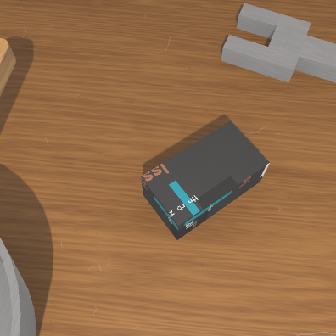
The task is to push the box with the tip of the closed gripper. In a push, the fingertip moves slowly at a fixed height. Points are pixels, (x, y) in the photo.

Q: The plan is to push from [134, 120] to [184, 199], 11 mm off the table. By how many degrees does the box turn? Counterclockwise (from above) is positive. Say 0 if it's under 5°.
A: 36
